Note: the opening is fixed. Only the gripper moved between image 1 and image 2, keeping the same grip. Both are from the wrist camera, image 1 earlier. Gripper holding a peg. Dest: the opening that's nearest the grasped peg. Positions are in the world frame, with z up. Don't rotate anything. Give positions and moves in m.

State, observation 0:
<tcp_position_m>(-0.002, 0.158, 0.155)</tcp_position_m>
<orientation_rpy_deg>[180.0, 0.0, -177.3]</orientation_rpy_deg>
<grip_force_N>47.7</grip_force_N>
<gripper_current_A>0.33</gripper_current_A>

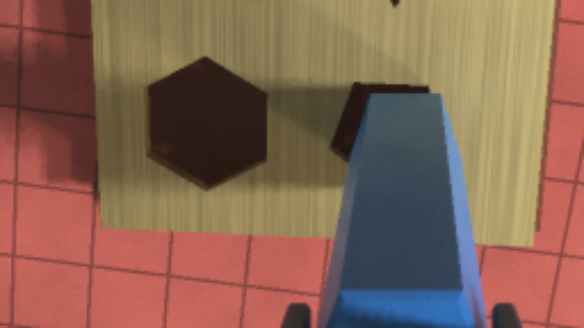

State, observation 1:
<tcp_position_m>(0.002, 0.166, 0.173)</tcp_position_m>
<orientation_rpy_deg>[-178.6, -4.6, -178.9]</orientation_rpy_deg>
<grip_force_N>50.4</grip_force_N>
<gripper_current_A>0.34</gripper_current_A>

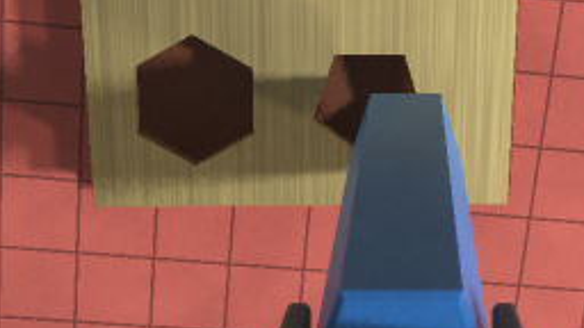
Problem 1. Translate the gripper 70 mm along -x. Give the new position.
(-0.068, 0.166, 0.173)
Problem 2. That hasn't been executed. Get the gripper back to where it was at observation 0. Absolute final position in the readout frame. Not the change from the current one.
(-0.002, 0.158, 0.155)
